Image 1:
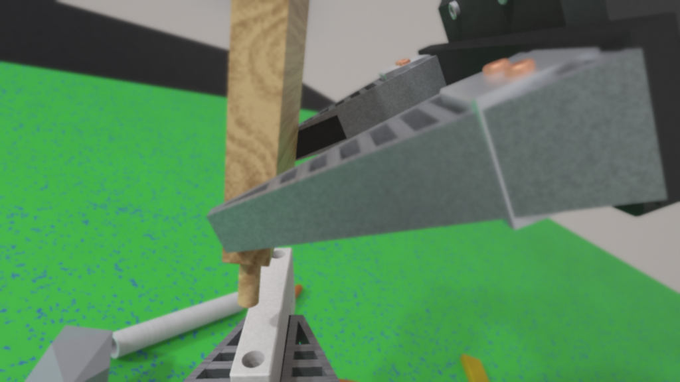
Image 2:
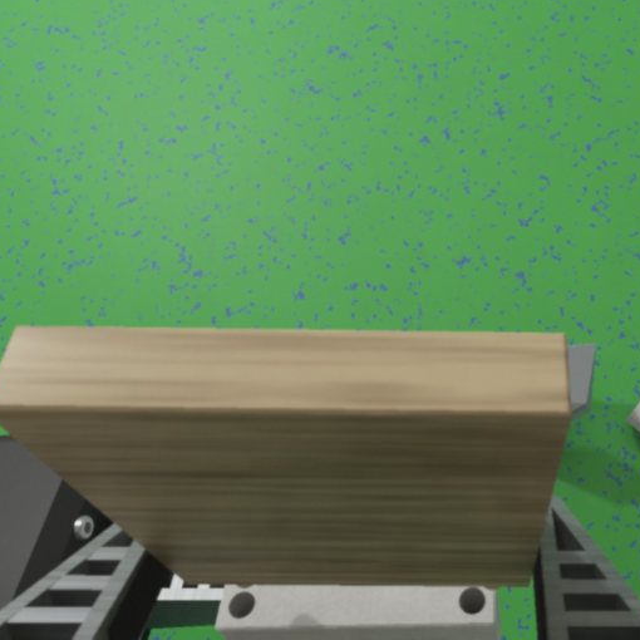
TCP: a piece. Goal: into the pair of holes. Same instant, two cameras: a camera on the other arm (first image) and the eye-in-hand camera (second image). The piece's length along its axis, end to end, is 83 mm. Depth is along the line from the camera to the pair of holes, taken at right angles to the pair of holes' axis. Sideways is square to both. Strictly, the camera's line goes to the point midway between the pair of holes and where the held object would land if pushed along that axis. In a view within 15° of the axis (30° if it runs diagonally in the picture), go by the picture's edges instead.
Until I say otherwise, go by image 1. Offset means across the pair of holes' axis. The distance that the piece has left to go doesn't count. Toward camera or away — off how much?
4.6 mm away from the camera.

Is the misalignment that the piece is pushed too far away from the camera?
Yes

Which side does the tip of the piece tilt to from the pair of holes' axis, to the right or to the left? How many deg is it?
8° left

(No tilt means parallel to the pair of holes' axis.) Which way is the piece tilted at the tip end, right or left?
Left

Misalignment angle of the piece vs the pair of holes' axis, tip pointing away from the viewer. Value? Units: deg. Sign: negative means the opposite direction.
-3

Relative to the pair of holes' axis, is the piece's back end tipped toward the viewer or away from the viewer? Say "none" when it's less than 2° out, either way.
away

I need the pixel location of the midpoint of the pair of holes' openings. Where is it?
(267, 297)

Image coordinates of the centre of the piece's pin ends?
(263, 257)

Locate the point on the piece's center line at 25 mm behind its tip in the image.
(269, 174)

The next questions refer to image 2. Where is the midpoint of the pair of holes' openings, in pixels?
(356, 602)

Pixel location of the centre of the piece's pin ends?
(369, 576)

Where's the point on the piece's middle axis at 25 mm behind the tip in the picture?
(353, 537)

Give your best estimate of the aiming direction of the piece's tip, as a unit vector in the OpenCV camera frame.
[-0.02, 0.58, 0.82]

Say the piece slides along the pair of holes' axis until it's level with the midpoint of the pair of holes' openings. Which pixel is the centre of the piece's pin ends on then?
(379, 597)

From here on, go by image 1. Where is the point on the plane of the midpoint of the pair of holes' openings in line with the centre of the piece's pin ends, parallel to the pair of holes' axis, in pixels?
(266, 287)
